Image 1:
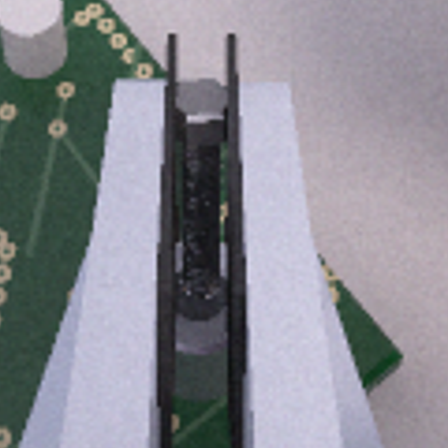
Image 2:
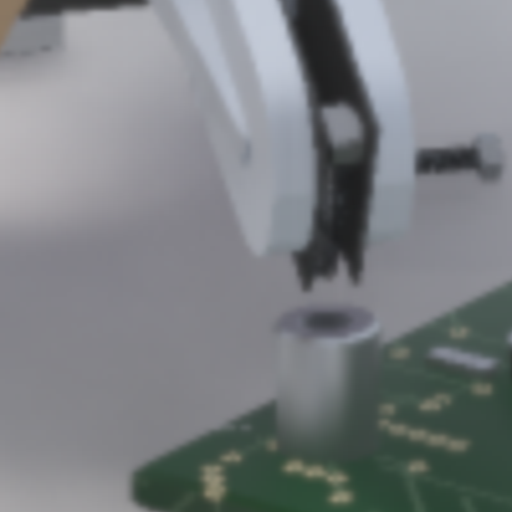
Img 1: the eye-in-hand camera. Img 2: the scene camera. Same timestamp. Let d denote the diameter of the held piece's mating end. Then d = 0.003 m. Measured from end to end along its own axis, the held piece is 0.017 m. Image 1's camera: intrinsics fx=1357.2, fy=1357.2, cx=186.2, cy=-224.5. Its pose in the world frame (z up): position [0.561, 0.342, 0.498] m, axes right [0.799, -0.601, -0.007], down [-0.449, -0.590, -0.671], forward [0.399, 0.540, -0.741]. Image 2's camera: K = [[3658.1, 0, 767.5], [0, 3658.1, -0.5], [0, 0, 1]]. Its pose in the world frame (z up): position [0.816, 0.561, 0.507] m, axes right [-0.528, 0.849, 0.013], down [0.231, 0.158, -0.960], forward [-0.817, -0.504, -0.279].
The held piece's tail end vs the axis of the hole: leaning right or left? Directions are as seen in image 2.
right
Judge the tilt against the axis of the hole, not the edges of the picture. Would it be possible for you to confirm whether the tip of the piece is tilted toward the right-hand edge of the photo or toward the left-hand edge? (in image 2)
It is tilted toward the left-hand edge.
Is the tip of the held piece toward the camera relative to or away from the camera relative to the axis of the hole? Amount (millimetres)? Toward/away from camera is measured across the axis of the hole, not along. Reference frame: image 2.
away, 1.1 mm
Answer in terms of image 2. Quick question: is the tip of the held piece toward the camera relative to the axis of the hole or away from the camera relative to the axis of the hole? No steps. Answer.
away
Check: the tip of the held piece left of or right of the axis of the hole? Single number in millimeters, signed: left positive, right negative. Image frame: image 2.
0.4
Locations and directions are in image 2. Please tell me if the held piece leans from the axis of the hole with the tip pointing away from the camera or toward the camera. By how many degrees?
away, 24°
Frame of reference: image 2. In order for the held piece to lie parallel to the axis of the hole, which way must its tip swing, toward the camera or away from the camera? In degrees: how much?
toward, 24°
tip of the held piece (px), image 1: (201, 285)
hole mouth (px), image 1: (199, 292)
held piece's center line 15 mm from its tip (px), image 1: (200, 120)
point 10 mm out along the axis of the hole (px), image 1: (199, 238)
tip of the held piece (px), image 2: (320, 270)
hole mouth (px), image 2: (326, 320)
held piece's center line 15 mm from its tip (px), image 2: (336, 142)
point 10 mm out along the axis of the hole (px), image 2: (324, 210)
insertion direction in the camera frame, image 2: [-0.01, 0.96, 0.28]
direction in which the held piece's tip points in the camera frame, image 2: [-0.17, 0.76, 0.63]
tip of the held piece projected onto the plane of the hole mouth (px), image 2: (321, 316)
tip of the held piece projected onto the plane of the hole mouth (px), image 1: (201, 307)
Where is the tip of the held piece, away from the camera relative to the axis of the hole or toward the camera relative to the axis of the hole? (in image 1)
toward
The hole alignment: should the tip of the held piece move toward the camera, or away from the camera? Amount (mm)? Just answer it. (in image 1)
away, 1.2 mm
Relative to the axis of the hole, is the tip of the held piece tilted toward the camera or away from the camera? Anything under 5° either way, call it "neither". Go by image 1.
toward
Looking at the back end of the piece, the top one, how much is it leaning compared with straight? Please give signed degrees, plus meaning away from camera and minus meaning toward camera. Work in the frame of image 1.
+25°
